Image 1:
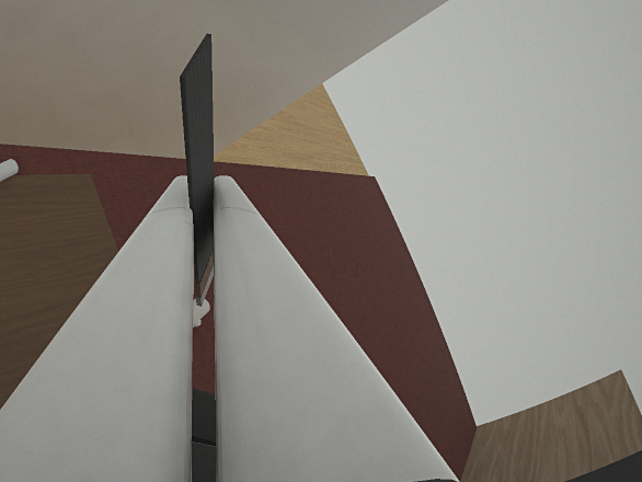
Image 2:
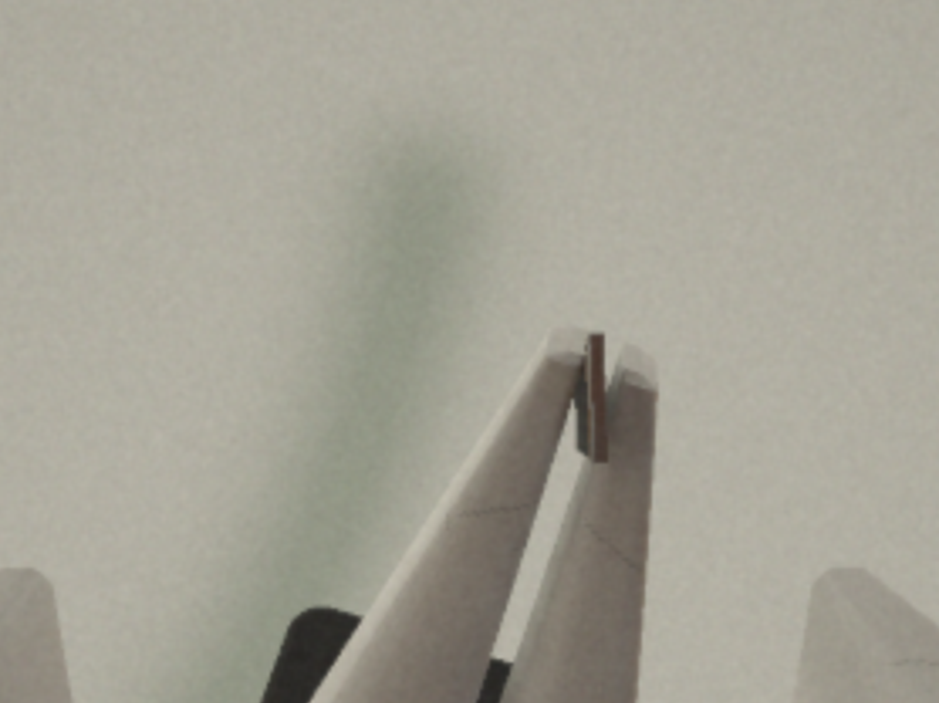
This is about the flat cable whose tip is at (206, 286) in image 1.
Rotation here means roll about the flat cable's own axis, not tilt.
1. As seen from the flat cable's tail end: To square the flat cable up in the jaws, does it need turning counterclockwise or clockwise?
Counterclockwise
